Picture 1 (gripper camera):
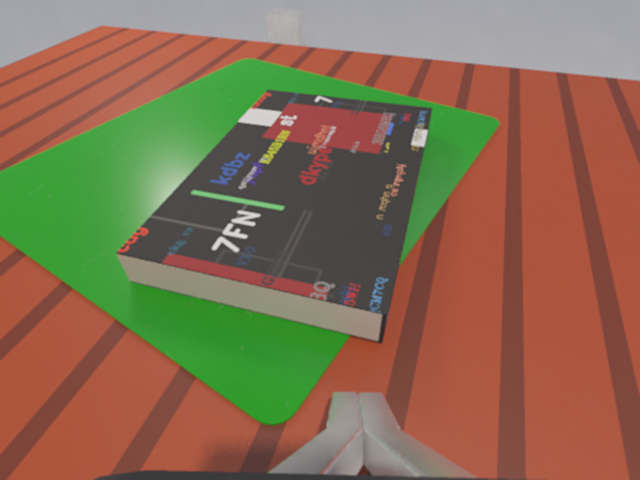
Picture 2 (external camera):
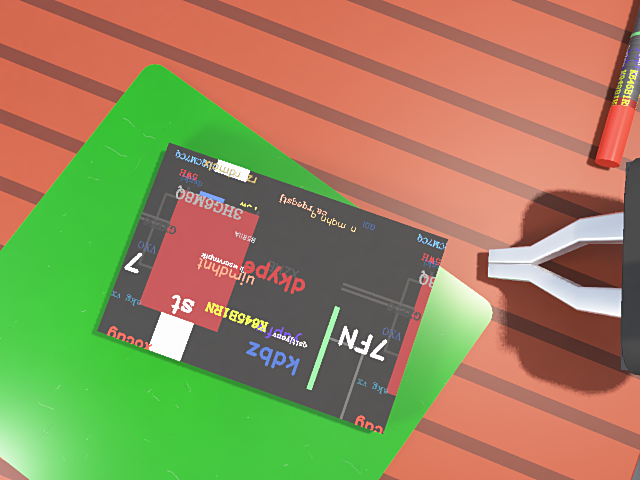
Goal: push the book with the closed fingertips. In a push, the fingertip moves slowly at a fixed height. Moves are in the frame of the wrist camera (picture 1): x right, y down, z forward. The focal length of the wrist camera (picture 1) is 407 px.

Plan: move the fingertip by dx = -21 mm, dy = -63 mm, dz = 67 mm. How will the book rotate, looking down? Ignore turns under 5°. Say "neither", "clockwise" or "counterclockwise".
neither

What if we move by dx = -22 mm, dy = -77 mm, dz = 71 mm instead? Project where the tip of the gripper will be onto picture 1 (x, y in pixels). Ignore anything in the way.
(305, 217)

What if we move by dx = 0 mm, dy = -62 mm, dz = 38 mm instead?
(350, 244)
